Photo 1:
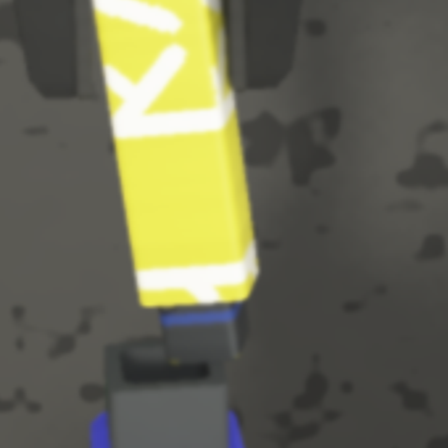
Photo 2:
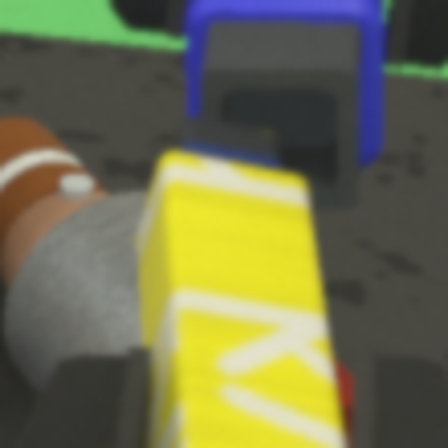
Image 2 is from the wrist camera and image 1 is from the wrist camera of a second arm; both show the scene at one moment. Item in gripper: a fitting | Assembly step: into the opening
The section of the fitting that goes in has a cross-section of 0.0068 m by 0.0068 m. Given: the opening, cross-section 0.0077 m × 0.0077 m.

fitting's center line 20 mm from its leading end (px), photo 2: (234, 338)
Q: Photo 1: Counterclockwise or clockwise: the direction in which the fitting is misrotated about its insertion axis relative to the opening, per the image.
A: clockwise
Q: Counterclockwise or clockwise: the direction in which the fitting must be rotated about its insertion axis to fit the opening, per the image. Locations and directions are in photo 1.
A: counterclockwise
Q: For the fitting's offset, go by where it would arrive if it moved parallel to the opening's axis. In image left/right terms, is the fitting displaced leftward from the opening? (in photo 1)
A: No
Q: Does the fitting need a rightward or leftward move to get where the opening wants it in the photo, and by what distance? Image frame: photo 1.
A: Leftward, 4.1 mm
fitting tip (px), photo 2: (216, 164)
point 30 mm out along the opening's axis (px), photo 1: (154, 40)
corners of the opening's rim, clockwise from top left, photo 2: (221, 87), (338, 88), (338, 191), (222, 189)
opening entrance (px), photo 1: (164, 364)
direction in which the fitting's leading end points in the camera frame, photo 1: [0.13, 0.96, 0.25]
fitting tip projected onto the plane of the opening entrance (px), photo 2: (217, 160)
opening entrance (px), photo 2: (280, 139)
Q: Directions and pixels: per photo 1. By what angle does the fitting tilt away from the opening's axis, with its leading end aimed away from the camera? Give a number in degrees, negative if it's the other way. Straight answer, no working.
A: -2
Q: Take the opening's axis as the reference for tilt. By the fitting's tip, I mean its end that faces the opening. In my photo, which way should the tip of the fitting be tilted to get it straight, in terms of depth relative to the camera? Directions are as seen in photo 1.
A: Away from the camera
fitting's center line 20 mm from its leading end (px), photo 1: (177, 138)
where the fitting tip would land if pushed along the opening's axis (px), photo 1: (209, 353)
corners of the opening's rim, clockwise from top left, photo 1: (118, 349), (203, 344), (211, 379), (123, 385)
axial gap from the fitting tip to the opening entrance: 0.5 mm
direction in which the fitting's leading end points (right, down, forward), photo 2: [-0.13, -0.42, 0.90]
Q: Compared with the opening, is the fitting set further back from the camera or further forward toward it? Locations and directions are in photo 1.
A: Further back
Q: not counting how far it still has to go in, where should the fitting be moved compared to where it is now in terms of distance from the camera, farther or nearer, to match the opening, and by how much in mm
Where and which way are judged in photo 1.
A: nearer, 1.9 mm
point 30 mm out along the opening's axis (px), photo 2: (257, 396)
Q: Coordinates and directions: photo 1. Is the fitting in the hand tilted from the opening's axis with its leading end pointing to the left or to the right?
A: right
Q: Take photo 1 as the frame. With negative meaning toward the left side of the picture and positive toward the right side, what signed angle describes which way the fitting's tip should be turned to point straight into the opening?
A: -7°
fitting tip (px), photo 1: (209, 348)
